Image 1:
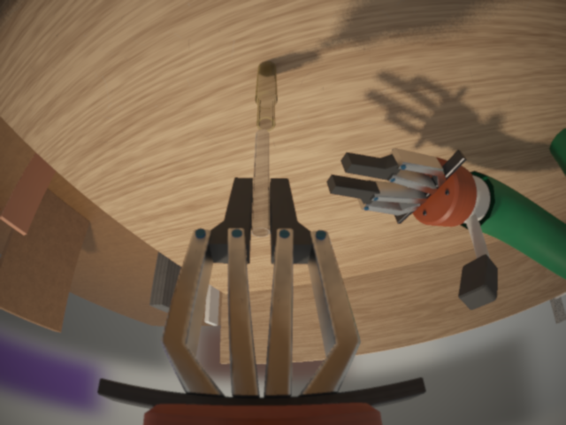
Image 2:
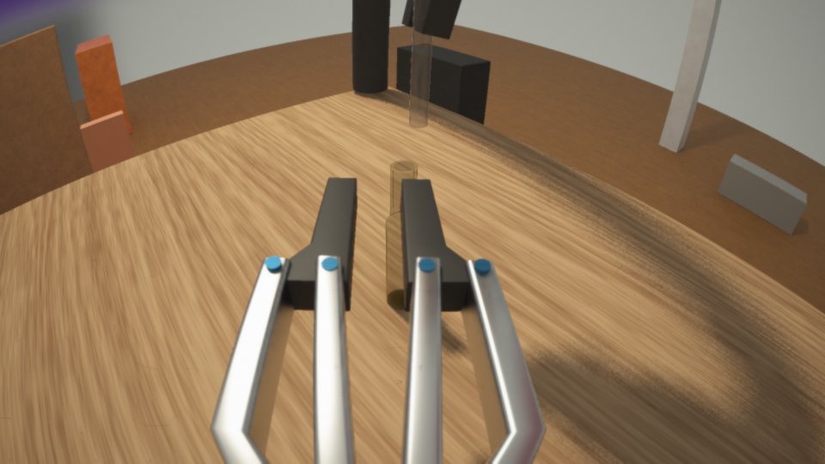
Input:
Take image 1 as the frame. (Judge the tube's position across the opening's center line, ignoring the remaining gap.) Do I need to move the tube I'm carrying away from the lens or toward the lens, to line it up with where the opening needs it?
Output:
I need to move it away from the lens.
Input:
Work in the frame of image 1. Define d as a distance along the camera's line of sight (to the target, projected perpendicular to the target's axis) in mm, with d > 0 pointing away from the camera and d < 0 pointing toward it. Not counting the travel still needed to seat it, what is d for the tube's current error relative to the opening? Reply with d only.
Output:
-7.4
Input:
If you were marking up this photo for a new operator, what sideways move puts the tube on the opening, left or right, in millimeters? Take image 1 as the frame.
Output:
Right, 2.3 mm
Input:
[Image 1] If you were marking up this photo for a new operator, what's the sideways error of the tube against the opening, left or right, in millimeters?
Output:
Left, 2.3 mm
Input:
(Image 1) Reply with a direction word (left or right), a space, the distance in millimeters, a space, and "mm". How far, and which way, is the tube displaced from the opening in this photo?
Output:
left 2.3 mm
